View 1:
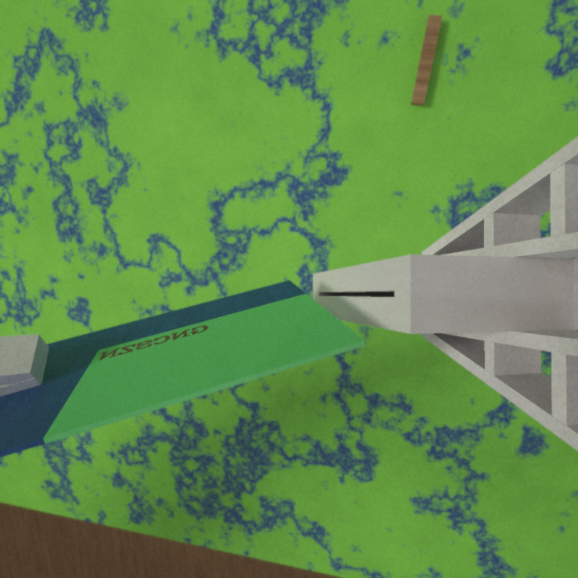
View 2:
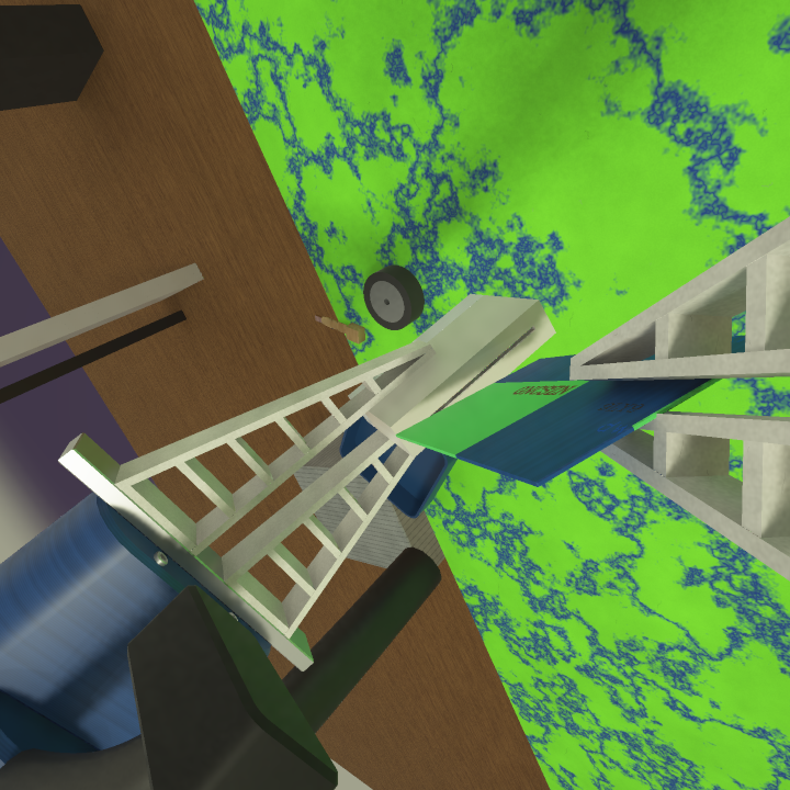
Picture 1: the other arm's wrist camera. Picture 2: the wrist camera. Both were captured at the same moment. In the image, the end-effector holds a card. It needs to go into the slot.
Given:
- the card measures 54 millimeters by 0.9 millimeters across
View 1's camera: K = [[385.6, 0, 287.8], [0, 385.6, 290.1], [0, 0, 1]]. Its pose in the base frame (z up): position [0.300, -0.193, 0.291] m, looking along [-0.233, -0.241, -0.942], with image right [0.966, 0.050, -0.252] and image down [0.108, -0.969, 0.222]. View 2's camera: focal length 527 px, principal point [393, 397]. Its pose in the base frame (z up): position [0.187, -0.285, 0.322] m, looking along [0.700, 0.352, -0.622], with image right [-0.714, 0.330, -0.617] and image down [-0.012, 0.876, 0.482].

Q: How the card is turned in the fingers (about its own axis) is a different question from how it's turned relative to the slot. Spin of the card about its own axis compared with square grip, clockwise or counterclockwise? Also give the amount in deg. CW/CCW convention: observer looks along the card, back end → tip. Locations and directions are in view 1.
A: Counterclockwise, 27 degrees

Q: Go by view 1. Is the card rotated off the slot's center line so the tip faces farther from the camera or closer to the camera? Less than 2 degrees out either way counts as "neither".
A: neither

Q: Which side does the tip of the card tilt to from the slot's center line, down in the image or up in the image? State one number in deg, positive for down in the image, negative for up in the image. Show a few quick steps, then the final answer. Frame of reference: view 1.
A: Tip at [317, 303]
50 mm back along its center line: [100, 364]
If it were straight, that would be at [90, 304]
The difference has a component of 60.1 px down in the image
At about 4.68 px/mm, that's 60.1 / 4.68 = 12.8 mm
Its back end leans asin(12.8 / 50) = 15° that way, so its tip points up in the image
So: -15

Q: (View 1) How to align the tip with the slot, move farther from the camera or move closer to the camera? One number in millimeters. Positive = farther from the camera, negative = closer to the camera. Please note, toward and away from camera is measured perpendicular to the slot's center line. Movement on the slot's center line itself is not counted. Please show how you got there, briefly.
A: View 1: tip at [317, 303], slot at [346, 294]
View 2: tip at [470, 396], slot at [477, 377]
Let g be the gap along the axis, d the offset away from view 1's camera, and s the offset downward in view 1
s ≈ 2.3 mm
In view 1 it looks 6.7 mm out along the axis: 0.94 g + 0.34 d = 6.7
In view 2 it looks 6.3 mm across the axis (down is positive): -0.84 d - 0.54 s = 6.3
Solving: g = 10.4 mm, d = -9.0 mm
So: 9.0

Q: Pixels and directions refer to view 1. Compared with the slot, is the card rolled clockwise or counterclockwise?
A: Clockwise

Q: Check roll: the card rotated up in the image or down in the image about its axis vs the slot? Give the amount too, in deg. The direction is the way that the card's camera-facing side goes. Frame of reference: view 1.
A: Down, 14 degrees

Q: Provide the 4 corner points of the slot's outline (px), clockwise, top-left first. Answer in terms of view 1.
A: [319, 292], [391, 291], [391, 297], [319, 296]

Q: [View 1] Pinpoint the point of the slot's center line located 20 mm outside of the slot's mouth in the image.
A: [272, 294]

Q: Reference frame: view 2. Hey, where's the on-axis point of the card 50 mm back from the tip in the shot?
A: [555, 399]

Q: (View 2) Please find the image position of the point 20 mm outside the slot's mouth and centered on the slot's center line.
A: [511, 390]

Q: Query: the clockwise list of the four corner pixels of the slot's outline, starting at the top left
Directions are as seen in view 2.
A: [418, 426], [531, 328], [532, 331], [420, 429]

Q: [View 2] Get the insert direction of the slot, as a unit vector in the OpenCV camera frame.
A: [-0.38, -0.22, 0.90]

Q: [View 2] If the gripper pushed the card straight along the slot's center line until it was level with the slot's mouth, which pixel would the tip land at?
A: [454, 389]

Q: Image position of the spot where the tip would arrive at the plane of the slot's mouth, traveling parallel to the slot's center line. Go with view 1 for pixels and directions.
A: [358, 303]

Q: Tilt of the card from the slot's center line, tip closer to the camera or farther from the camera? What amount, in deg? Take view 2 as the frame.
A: Farther, 12 degrees
